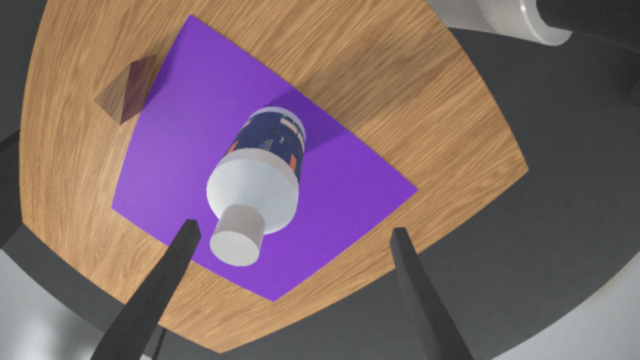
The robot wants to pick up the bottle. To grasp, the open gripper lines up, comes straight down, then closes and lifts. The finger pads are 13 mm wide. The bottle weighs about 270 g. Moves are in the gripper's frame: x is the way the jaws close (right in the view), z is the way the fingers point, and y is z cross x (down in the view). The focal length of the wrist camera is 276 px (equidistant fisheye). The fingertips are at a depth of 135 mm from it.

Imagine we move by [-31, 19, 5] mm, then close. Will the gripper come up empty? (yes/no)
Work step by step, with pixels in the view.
Open fingertips: [165, 241] and [328, 253]
Their height above the table: 146 mm
Way in: clear.
The fingers overlap it by 5 mm from their tips.
Width at the pads: 27 mm
Once gripped, the pads press on it head-on.
Weight: about 270 g
Center of mass: [262, 167], 5 mm horizontally from the middle of where it's gripped
The pads can hold that.
Answer: no
